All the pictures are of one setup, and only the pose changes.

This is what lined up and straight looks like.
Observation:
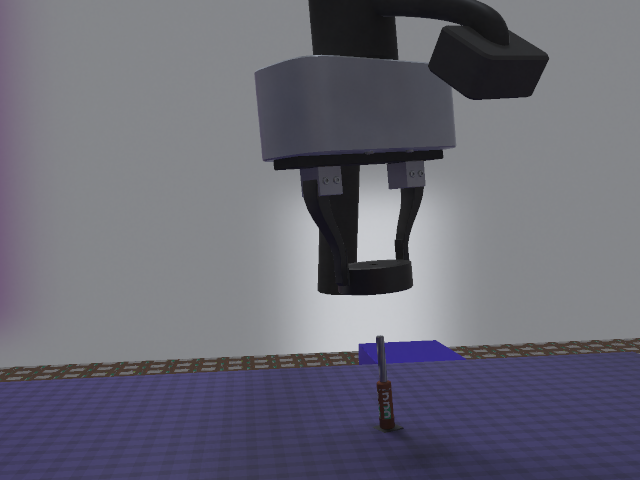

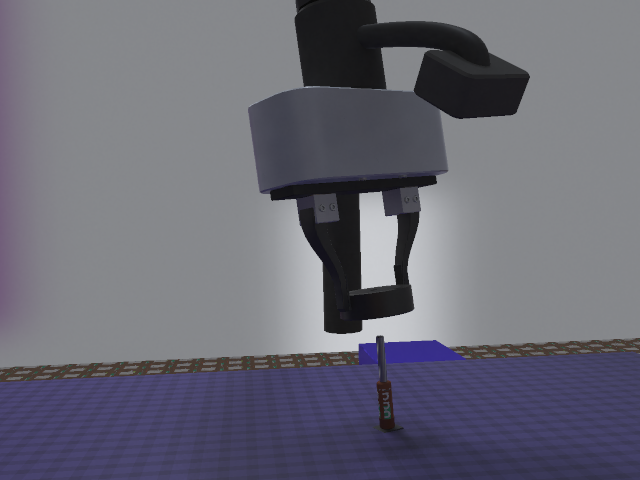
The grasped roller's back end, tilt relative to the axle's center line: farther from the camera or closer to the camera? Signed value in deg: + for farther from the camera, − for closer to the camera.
4
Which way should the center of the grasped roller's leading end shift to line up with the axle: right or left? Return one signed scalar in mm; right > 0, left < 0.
0.2
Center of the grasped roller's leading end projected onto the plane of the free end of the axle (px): (379, 335)
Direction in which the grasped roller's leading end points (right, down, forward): [0.14, 0.99, -0.01]

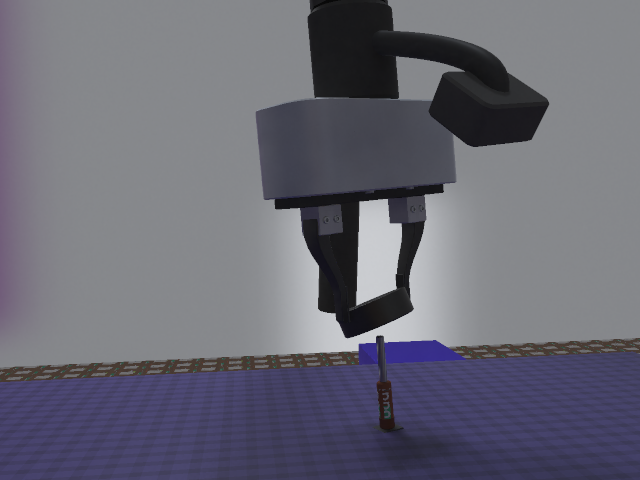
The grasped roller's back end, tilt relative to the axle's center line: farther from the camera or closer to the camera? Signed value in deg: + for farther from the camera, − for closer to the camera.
7
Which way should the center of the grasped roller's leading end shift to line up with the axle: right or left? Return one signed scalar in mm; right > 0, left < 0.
-0.8
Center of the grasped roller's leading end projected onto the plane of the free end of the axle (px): (380, 336)
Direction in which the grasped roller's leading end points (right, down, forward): [0.39, 0.92, -0.07]

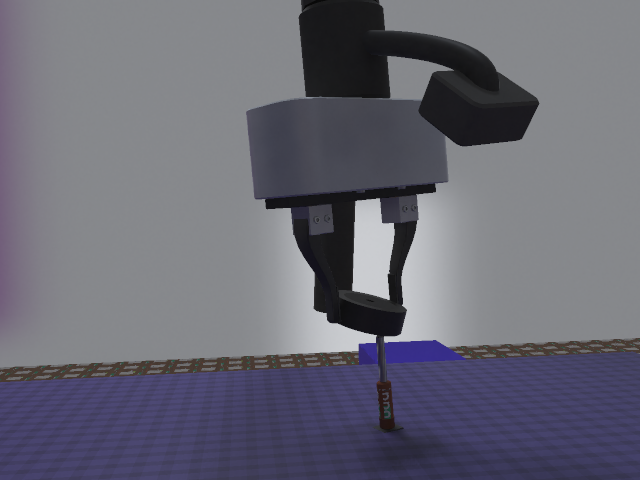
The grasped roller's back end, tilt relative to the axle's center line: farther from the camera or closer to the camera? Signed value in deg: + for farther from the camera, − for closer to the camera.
-1
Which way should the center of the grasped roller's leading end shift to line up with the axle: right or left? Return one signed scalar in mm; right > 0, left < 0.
9.0
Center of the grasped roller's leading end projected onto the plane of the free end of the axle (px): (365, 337)
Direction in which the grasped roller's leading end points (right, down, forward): [-0.23, 0.97, 0.10]

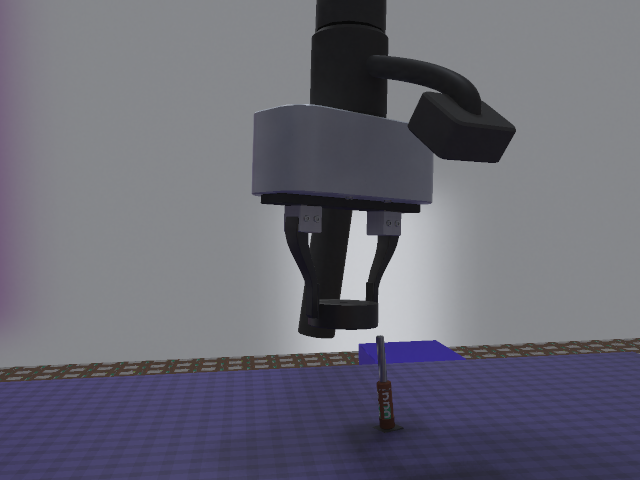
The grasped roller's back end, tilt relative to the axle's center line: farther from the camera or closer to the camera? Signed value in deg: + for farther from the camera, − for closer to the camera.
5
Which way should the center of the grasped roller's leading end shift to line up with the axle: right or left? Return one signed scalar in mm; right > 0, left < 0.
23.0
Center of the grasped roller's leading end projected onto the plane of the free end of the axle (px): (343, 330)
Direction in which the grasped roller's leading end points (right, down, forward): [-0.03, 1.00, -0.01]
